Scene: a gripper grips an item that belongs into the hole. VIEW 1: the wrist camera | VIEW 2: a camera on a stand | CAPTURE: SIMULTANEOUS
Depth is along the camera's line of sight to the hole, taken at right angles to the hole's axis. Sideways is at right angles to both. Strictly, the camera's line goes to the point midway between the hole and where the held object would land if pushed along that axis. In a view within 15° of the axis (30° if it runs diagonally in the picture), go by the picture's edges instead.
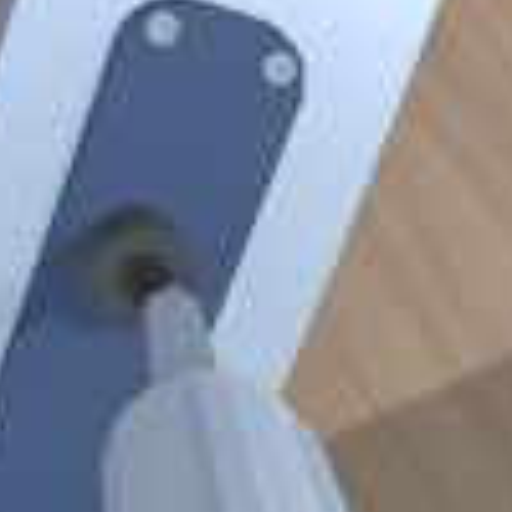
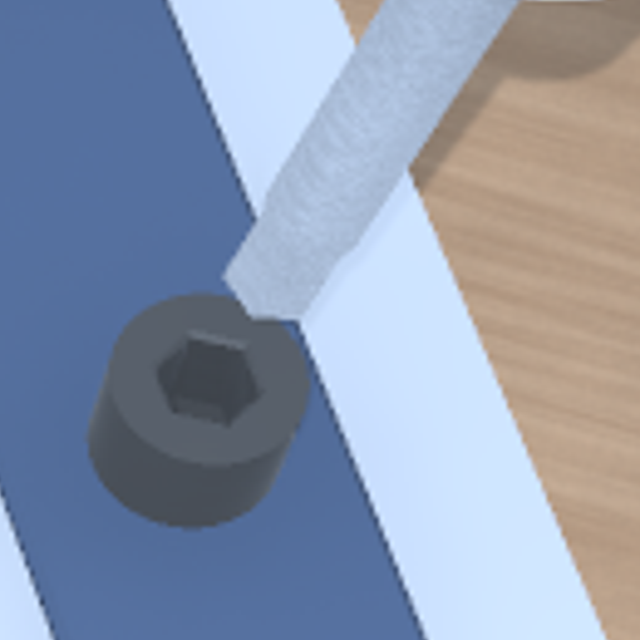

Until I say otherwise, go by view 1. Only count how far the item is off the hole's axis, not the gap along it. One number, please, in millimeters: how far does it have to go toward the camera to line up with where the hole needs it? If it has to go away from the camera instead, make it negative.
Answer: -2 mm

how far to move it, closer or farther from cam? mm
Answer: farther, 2 mm
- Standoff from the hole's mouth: 19 mm
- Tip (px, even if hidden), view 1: [171, 312]

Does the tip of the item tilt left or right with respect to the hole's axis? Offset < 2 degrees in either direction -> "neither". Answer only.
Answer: Right
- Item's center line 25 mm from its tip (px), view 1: [185, 374]

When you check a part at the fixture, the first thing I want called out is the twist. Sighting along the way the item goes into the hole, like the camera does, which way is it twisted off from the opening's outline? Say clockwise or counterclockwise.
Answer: counterclockwise

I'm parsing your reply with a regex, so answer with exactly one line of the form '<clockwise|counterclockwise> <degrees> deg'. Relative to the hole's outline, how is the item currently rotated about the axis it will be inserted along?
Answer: counterclockwise 14 deg
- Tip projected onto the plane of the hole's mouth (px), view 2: [221, 409]
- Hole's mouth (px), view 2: [209, 378]
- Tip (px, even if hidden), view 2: [270, 283]
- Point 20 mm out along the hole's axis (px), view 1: [164, 336]

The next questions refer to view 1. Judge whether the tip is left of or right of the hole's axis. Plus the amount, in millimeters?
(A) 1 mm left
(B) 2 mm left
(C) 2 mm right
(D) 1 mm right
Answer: C

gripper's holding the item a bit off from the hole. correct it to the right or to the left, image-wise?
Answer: to the left
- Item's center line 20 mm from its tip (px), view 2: [359, 143]
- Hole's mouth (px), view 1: [144, 281]

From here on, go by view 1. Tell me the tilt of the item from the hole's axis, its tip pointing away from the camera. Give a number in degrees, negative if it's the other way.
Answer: 6
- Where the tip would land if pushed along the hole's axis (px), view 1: [151, 262]
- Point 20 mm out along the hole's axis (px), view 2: [259, 243]
